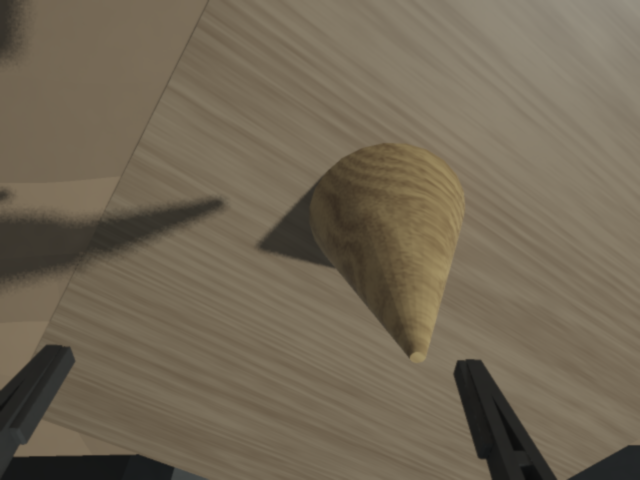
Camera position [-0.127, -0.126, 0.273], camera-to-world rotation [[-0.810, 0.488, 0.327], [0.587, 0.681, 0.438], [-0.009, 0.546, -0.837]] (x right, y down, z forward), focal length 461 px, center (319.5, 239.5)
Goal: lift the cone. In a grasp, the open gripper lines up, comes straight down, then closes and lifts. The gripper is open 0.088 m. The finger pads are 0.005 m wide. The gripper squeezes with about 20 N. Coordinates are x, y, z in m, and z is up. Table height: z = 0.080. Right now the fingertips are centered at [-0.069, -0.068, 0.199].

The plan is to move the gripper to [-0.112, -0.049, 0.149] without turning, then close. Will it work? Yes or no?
No

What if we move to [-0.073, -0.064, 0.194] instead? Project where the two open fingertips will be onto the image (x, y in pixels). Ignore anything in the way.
[110, 338] and [472, 350]

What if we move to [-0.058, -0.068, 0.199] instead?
[46, 370] and [415, 382]

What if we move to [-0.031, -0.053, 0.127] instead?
[128, 278] and [346, 286]

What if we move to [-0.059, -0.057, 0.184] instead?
[109, 347] and [428, 358]

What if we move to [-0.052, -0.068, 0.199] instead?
[31, 380] and [394, 392]

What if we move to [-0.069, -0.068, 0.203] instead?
[67, 363] and [457, 377]
